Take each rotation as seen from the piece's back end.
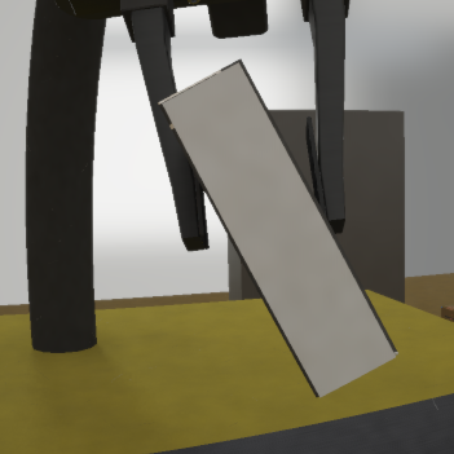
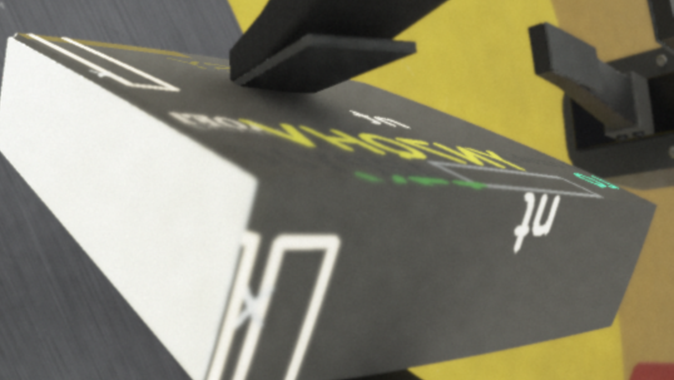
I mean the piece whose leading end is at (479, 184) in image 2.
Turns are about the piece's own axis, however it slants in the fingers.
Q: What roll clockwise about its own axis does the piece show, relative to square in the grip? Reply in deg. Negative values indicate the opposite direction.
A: 21

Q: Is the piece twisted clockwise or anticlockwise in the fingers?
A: clockwise
